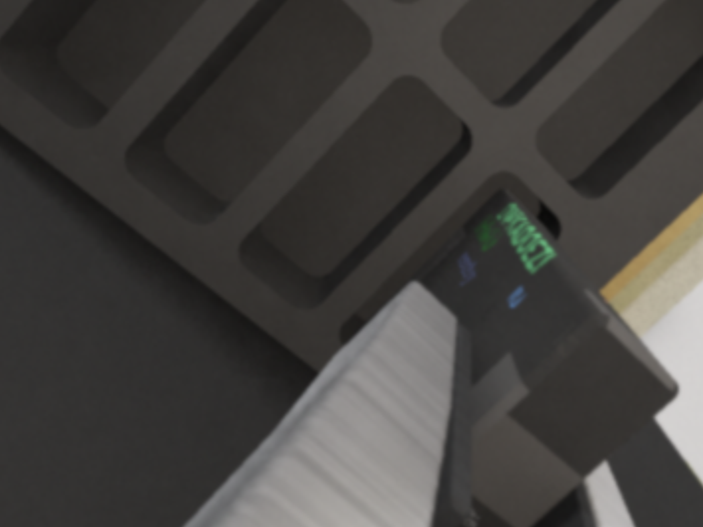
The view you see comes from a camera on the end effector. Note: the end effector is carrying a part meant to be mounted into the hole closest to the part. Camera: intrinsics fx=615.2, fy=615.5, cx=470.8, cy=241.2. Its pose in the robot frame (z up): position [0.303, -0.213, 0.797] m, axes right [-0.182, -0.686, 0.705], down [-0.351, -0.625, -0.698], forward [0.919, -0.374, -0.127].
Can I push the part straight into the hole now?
Yes. It's lined up and straight, so slide it straight in.
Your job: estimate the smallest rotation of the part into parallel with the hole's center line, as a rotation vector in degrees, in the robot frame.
[0, 0, 0]
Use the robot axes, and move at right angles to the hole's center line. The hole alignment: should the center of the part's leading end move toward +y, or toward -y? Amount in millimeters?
0 mm
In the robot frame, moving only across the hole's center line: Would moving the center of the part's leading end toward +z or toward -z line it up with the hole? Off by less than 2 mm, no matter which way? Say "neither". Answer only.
neither
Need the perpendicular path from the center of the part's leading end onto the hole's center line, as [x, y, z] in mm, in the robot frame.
[0.0, -0.4, 0.5]
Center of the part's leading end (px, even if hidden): (447, 286)
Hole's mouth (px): (449, 283)
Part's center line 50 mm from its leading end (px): (479, 435)
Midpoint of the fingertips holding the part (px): (471, 412)
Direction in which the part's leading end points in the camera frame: [-0.11, -0.29, 0.95]
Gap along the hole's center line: 2 mm
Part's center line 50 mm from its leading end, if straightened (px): (477, 434)
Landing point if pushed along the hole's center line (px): (446, 283)
